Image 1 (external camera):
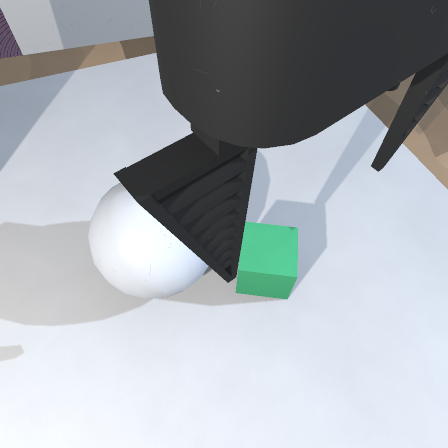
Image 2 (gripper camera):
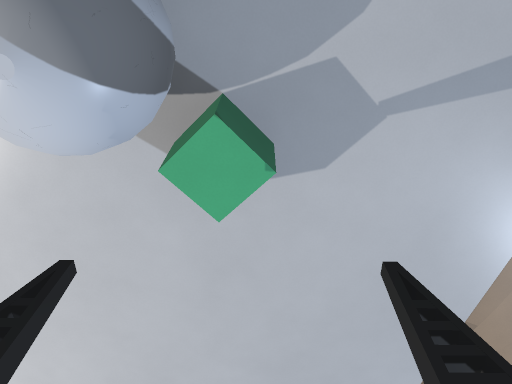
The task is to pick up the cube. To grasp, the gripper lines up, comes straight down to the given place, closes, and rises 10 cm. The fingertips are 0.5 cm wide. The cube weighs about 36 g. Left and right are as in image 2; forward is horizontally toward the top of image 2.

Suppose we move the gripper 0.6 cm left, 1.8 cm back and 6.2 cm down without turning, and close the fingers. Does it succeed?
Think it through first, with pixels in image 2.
Open fingertips: (125, 216) and (329, 217)
Their height above the table: 1.6 cm
Way in: clear.
Between the pads: nothing. They close 0.5 cm to the side of it.
Answer: No
